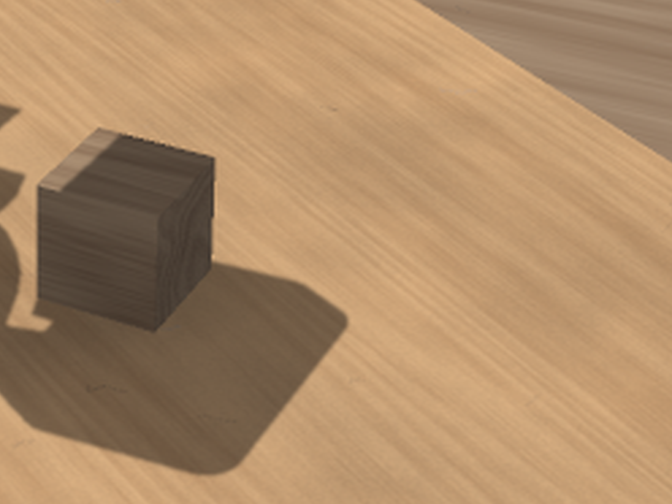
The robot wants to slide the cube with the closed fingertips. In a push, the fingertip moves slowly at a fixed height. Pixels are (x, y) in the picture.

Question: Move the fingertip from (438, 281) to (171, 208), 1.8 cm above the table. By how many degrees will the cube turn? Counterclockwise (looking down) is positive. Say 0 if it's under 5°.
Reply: 0
